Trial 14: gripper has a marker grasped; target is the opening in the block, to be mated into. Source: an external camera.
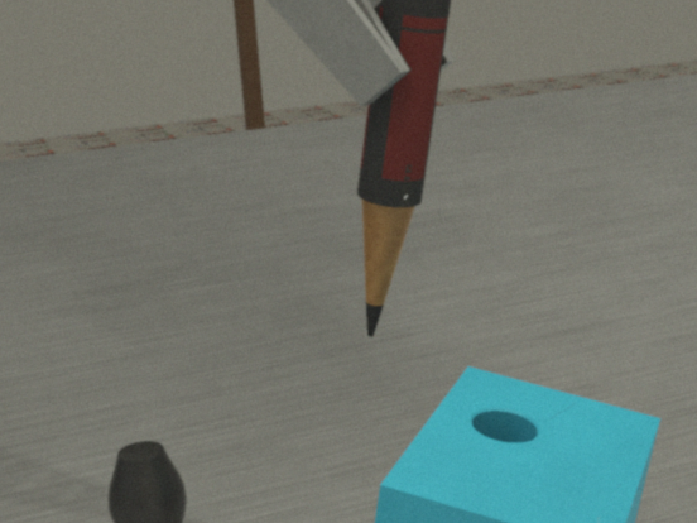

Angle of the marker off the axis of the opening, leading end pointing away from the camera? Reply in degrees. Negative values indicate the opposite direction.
0

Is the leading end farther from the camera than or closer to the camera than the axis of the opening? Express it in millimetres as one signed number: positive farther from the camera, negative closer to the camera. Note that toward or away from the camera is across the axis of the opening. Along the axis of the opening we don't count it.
17.4

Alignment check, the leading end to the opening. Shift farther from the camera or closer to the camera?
closer
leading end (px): (370, 335)
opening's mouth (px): (505, 424)
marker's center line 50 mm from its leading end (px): (395, 150)
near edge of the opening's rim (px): (504, 440)
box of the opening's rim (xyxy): [472, 408, 537, 441]

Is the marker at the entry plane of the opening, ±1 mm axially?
no
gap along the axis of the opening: 10.4 mm
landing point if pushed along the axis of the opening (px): (365, 370)
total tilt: 0 deg
